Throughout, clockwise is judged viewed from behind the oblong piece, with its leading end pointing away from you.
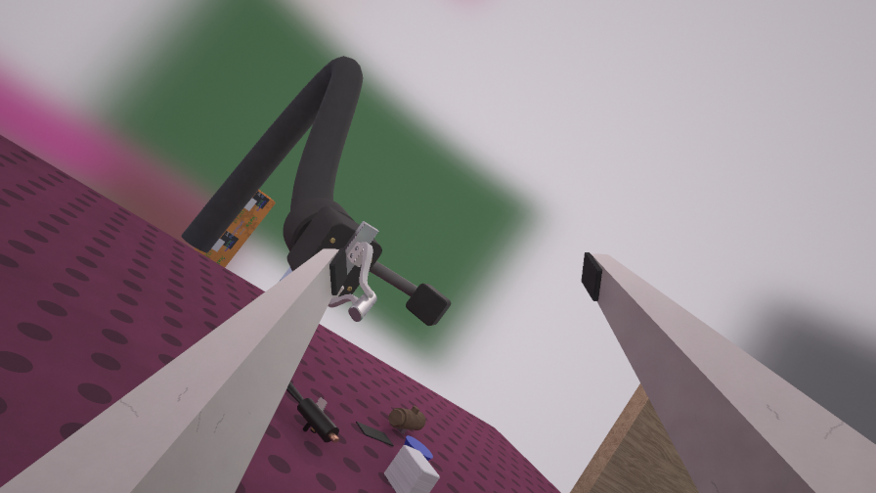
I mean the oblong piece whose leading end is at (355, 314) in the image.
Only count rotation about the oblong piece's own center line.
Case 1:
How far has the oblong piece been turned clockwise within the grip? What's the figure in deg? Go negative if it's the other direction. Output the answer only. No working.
-21.3
